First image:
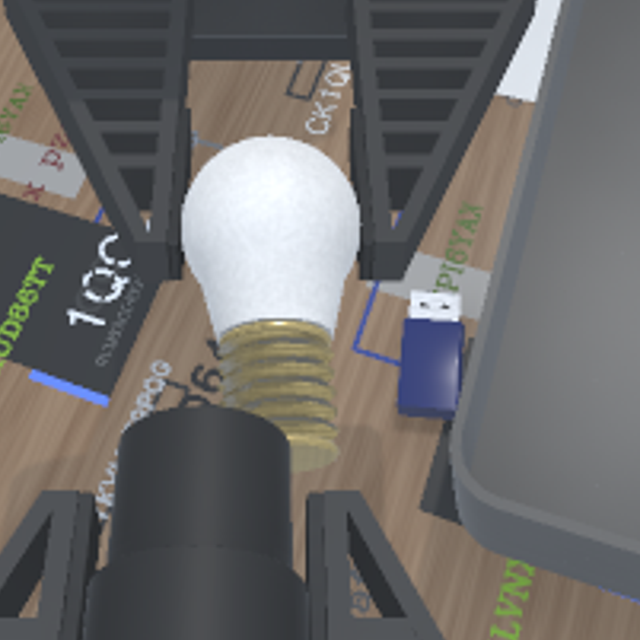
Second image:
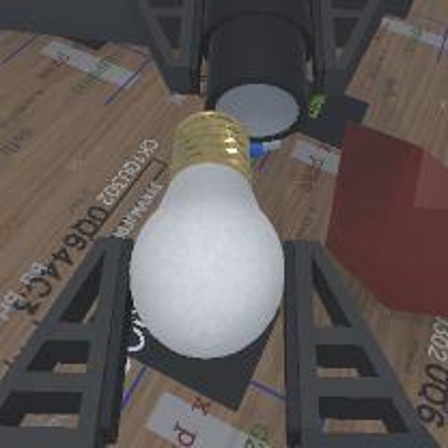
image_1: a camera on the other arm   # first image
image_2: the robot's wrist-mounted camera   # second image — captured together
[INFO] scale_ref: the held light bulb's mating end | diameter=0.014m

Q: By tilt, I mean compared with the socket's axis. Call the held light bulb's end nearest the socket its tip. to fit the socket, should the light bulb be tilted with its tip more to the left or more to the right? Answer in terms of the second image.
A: right
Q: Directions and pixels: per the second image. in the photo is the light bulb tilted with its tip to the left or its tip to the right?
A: left
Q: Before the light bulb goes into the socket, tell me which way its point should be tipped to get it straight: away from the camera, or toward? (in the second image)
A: Toward
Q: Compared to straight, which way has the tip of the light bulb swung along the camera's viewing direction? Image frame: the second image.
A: Away from the camera
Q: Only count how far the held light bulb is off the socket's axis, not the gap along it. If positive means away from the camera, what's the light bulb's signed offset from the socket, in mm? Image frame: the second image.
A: +5.8 mm
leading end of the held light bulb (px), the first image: [279, 459]
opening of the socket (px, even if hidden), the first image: [204, 450]
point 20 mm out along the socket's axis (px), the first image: [211, 295]
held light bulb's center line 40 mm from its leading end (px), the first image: [267, 149]
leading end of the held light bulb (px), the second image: [211, 138]
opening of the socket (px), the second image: [256, 111]
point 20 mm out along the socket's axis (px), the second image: [256, 213]
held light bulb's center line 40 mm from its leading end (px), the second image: [205, 338]
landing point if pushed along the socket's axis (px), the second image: [212, 130]
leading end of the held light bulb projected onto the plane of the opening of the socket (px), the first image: [280, 474]
